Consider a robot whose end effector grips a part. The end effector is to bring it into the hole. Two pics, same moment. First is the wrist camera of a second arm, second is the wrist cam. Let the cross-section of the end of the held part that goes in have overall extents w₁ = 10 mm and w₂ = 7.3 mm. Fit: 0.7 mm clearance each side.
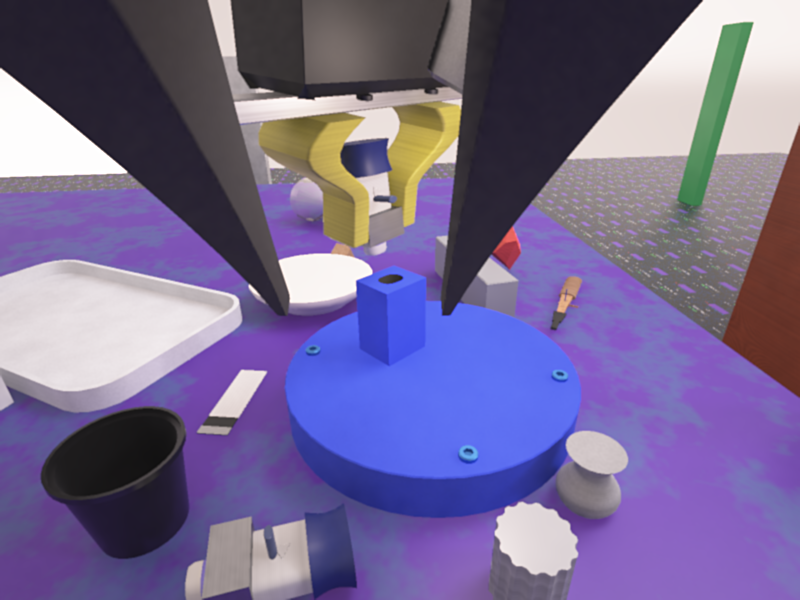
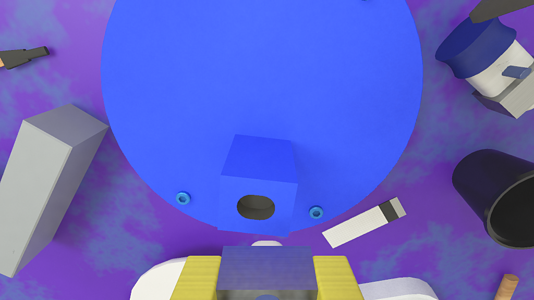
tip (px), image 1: [375, 252]
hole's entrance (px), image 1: [390, 278]
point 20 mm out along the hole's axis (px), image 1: [389, 232]
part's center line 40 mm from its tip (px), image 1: [361, 147]
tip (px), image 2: [267, 249]
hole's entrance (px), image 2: [255, 207]
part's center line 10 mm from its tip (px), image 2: [267, 284]
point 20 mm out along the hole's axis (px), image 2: [251, 259]
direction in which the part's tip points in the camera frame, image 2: [0.00, -0.49, 0.87]
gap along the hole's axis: 12 mm
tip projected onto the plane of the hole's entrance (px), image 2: [267, 220]
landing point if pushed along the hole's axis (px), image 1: [376, 278]

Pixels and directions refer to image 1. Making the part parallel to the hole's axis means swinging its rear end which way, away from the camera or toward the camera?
toward

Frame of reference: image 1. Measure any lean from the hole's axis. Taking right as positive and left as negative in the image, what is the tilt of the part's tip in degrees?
5°

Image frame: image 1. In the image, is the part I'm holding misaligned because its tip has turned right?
Yes

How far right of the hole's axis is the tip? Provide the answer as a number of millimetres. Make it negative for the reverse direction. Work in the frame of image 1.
-6

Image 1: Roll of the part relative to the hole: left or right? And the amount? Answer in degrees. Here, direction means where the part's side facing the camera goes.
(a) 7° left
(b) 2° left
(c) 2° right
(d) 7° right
d

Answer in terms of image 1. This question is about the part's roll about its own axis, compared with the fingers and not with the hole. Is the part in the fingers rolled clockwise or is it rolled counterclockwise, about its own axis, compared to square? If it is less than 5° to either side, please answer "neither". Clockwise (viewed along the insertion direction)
neither
